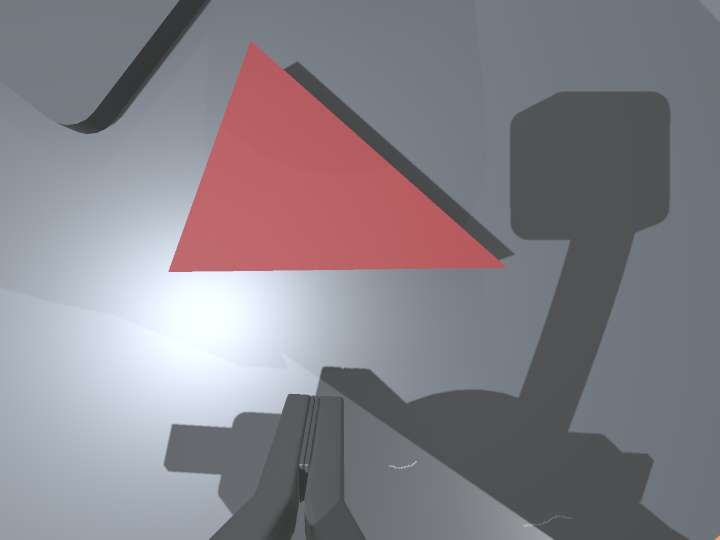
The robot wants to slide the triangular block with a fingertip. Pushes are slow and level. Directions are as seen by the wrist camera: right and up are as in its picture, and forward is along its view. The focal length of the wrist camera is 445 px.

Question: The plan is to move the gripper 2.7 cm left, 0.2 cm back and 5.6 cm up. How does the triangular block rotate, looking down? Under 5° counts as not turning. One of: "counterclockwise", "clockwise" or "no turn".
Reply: clockwise
